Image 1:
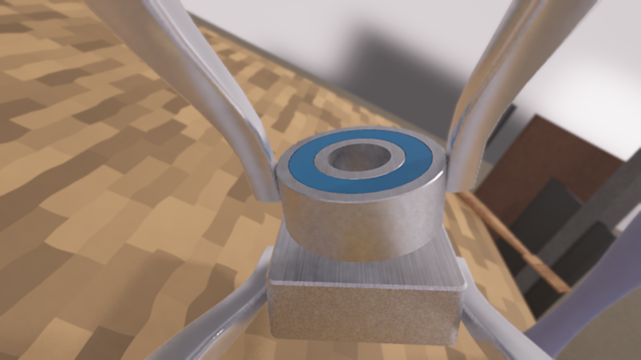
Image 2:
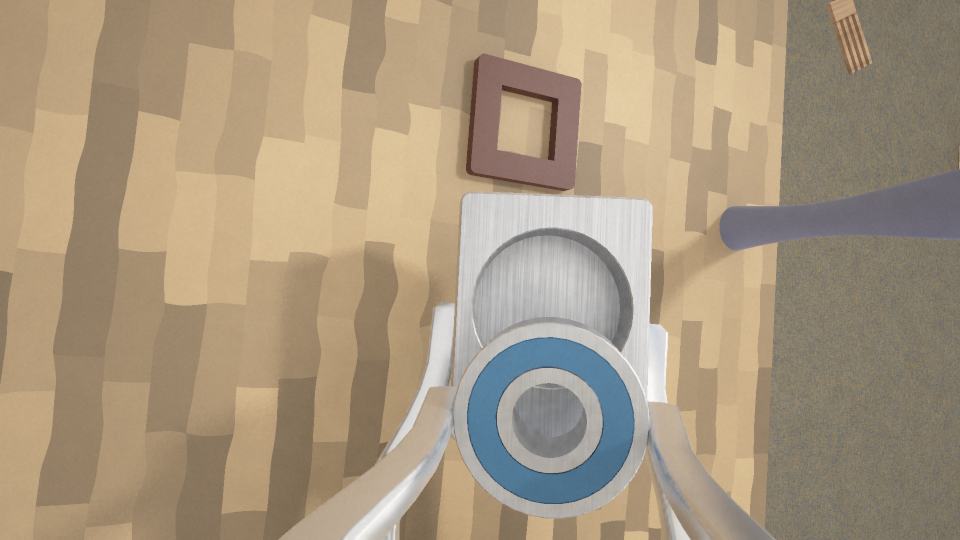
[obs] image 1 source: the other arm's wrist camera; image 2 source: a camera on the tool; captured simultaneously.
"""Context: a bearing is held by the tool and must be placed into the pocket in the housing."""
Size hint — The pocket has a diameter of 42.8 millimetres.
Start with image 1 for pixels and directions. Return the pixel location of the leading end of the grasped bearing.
[362, 209]

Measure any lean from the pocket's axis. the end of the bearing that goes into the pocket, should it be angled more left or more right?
left

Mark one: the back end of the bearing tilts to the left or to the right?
left

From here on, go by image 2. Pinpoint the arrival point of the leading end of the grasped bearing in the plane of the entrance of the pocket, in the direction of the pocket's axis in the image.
[545, 394]

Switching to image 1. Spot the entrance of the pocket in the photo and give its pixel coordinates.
[360, 210]

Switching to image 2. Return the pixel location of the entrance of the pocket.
[551, 307]

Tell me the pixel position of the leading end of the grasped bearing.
[549, 403]

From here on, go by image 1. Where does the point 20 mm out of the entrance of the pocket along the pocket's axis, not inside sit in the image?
[362, 156]

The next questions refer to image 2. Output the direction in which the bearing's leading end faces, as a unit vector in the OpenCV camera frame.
[0.13, 0.02, 0.99]

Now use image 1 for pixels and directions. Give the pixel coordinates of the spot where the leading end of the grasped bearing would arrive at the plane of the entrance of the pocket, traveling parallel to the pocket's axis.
[360, 252]

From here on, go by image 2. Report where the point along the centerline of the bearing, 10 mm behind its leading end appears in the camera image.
[549, 413]

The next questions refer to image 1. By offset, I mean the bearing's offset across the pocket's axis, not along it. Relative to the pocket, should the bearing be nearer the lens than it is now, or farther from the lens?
Farther

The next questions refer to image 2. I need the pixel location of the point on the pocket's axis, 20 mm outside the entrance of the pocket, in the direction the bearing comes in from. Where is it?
[559, 308]

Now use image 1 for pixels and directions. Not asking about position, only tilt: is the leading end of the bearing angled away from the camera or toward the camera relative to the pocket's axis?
away

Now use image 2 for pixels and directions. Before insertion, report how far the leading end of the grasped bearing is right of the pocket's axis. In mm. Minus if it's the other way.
-1.9

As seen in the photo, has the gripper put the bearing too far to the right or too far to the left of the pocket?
It has put it too far to the left.

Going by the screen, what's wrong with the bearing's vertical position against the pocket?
It's low
